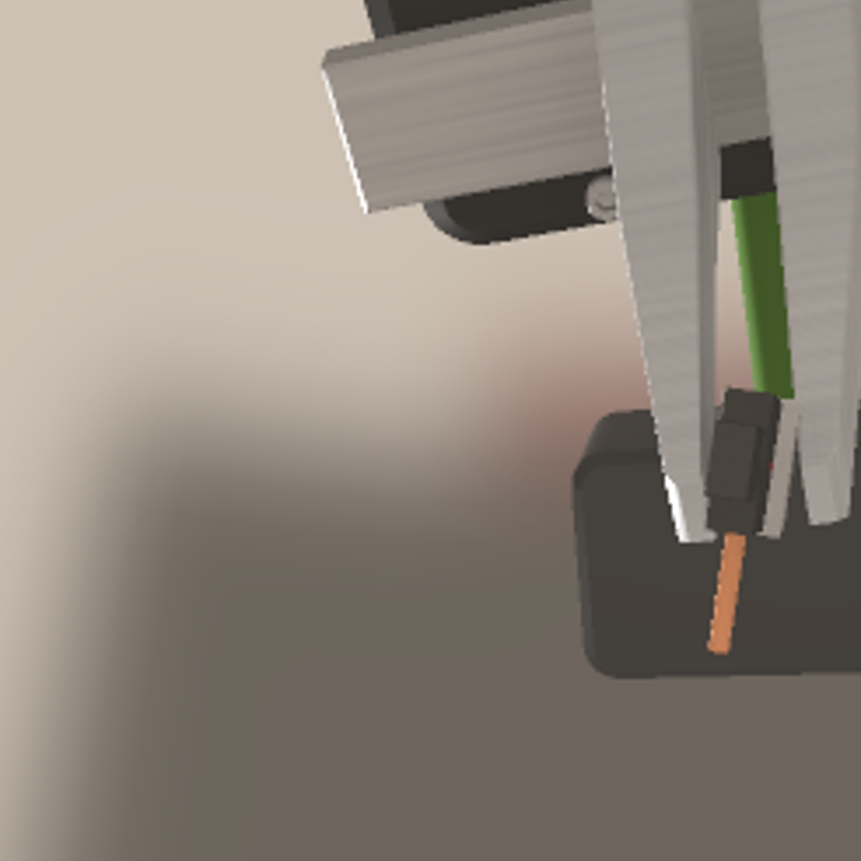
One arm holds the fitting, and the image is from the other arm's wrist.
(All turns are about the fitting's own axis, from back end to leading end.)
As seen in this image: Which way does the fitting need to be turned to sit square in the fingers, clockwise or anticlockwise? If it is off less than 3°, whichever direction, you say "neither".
Anticlockwise
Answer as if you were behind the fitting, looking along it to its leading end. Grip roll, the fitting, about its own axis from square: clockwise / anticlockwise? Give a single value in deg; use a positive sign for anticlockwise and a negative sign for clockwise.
17
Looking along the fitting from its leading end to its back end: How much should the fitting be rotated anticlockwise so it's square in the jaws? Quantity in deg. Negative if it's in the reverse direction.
17
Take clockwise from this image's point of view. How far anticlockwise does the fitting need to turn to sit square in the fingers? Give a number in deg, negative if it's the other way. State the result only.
17
